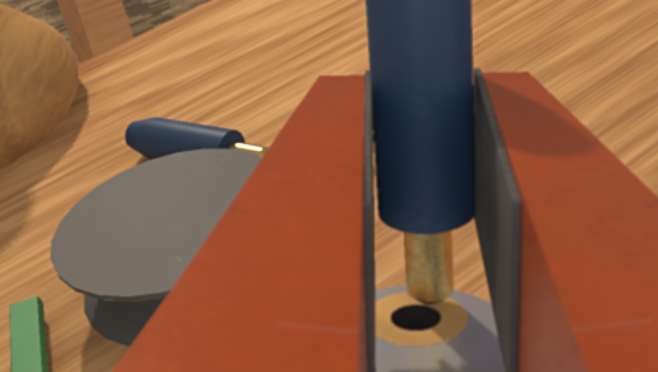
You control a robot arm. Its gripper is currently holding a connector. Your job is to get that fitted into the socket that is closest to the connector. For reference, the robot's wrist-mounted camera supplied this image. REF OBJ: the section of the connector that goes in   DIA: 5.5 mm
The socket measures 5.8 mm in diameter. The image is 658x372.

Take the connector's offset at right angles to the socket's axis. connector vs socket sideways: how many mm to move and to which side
1.7 mm, left
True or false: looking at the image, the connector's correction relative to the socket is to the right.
False
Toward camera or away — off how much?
3.1 mm away from the camera.
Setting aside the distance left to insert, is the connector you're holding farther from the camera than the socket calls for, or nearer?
Farther
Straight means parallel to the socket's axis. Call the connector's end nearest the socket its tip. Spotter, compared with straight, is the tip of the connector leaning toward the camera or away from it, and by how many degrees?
Away from the camera, 2°
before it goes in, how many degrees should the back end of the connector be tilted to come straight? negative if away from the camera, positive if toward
-2°
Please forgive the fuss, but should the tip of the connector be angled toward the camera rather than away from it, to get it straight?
Yes
